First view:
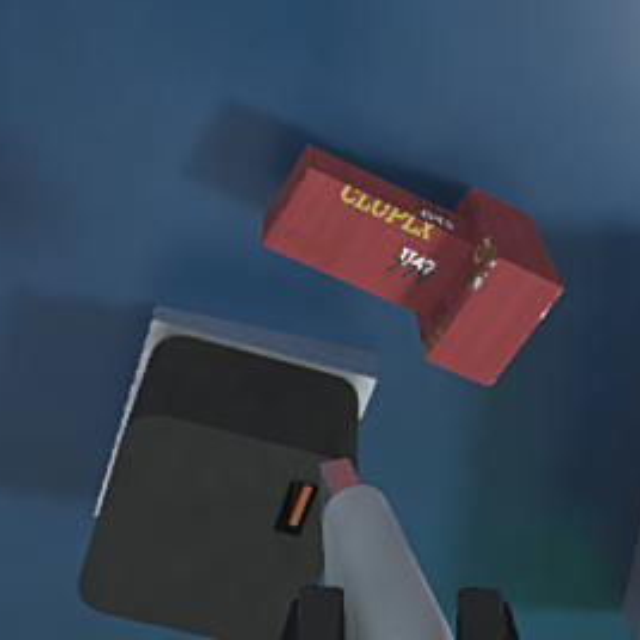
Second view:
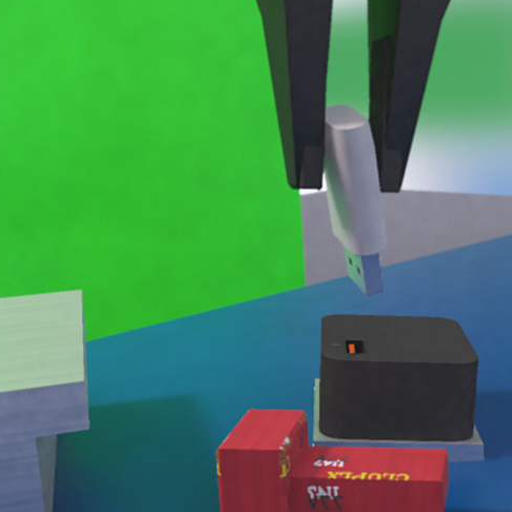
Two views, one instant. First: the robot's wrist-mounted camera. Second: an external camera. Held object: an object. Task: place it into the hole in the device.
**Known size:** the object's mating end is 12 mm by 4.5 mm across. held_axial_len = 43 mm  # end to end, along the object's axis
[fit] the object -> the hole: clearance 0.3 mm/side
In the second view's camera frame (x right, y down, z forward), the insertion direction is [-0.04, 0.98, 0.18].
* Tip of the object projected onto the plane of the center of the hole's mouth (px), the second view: (361, 379)
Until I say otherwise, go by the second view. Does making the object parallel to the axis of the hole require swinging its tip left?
Yes
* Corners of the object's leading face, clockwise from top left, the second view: (348, 275), (365, 270), (384, 291), (367, 297)
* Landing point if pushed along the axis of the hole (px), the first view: (340, 385)
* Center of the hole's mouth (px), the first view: (295, 508)
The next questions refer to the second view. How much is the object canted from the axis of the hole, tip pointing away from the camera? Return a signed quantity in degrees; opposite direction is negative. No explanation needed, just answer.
+18
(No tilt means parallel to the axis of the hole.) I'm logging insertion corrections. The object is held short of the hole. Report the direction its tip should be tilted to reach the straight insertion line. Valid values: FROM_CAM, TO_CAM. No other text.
TO_CAM
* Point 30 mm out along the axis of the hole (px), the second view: (359, 240)
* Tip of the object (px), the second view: (366, 283)
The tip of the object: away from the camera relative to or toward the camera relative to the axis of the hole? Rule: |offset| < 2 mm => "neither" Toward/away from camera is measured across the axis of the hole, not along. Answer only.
Toward
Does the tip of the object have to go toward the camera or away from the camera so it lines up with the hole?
Away
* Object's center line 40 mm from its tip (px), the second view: (343, 128)
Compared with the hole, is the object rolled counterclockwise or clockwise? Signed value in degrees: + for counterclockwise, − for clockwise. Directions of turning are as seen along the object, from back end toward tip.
+19
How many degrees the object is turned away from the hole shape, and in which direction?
19° counterclockwise
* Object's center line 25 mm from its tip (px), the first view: (383, 615)
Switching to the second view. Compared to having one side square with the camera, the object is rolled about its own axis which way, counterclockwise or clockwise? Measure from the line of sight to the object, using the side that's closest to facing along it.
Counterclockwise
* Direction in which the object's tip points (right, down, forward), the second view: [0.13, 0.87, 0.47]
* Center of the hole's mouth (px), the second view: (355, 346)
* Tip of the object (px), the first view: (335, 498)
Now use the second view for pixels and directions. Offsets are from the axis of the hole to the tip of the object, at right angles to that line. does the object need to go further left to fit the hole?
yes
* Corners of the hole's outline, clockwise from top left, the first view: (291, 479), (319, 486), (299, 536), (272, 530)
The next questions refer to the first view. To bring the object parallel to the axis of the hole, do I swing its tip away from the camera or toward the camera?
Toward
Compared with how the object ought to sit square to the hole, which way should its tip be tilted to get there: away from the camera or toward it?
Toward it
